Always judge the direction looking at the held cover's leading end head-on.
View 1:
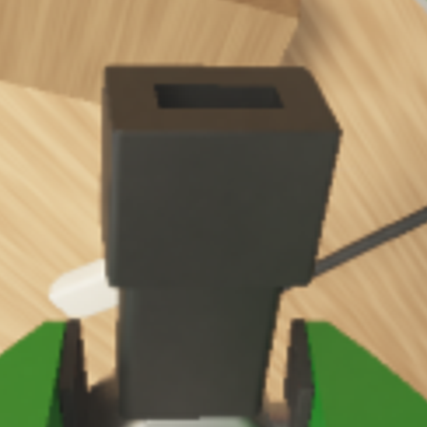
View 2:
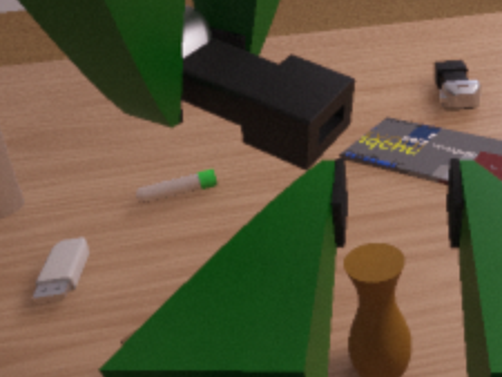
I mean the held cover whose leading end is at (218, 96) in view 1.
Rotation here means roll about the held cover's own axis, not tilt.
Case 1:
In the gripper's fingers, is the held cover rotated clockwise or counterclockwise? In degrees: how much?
7° counterclockwise
